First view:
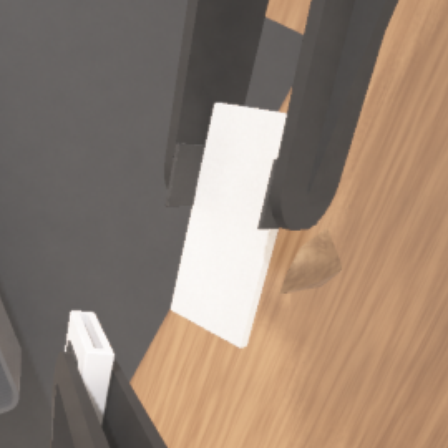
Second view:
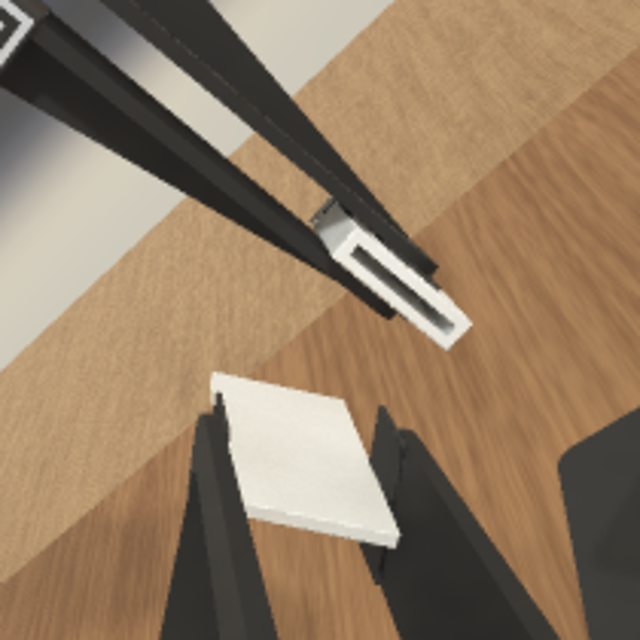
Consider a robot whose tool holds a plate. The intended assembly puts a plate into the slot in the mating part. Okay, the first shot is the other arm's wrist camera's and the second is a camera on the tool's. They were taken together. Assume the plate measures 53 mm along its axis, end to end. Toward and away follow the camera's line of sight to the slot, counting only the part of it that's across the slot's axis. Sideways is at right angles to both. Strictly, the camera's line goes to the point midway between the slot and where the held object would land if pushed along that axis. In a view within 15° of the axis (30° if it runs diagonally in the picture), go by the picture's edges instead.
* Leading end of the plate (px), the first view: [206, 327]
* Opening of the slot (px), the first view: [90, 330]
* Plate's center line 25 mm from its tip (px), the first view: [229, 231]
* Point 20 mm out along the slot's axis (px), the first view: [102, 257]
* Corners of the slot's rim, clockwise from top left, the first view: [79, 313], [88, 314], [104, 349], [94, 348]
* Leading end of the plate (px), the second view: [276, 391]
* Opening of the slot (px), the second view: [403, 291]
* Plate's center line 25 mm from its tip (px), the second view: [291, 445]
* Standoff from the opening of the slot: 5.8 mm
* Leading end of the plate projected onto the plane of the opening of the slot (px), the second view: [272, 379]
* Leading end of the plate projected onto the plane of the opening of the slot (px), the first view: [201, 348]
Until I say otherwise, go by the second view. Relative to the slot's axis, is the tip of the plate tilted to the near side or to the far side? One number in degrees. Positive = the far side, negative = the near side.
2
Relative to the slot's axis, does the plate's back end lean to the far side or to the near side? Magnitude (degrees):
Near side, 2°
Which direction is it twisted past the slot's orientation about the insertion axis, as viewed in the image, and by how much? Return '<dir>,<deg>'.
counterclockwise,27
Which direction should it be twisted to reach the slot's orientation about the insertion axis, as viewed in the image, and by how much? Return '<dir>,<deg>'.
clockwise,27
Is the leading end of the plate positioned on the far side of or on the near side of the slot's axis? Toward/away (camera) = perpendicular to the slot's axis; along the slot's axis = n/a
Far side
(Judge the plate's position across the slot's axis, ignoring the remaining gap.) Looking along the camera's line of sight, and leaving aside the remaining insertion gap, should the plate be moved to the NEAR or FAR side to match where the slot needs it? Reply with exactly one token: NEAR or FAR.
NEAR
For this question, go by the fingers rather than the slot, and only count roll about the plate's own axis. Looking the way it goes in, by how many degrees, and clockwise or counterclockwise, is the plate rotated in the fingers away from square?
It's rotated 7° clockwise away from square.
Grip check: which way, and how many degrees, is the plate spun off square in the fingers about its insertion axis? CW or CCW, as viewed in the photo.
CW 7°
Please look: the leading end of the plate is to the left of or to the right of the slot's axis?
Left
